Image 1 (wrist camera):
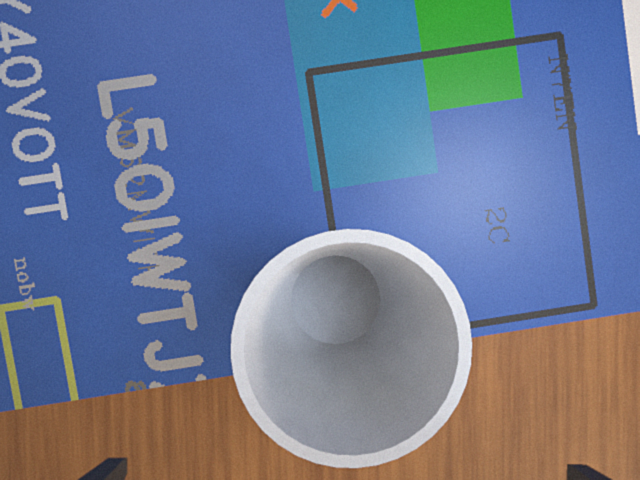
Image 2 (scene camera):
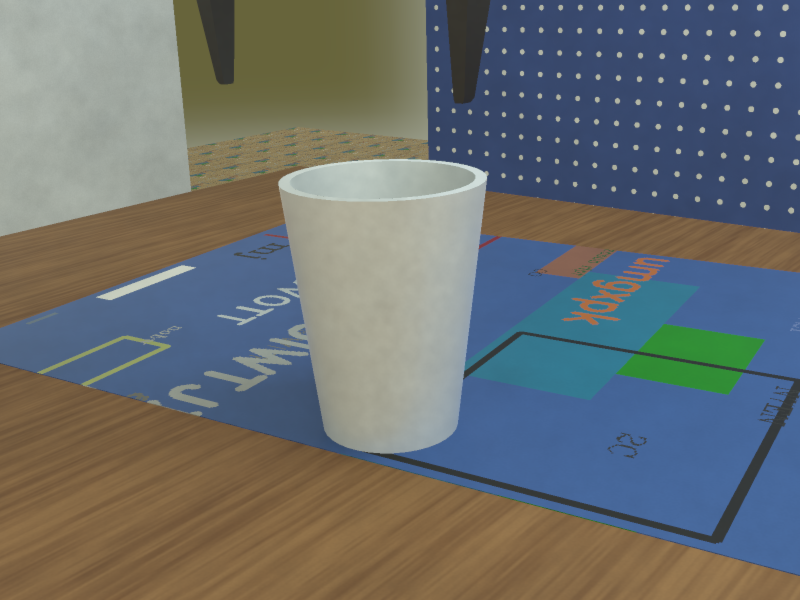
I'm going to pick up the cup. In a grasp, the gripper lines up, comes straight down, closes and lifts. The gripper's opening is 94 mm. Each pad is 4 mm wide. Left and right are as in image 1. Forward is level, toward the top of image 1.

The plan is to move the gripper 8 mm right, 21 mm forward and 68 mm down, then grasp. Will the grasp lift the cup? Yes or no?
Yes
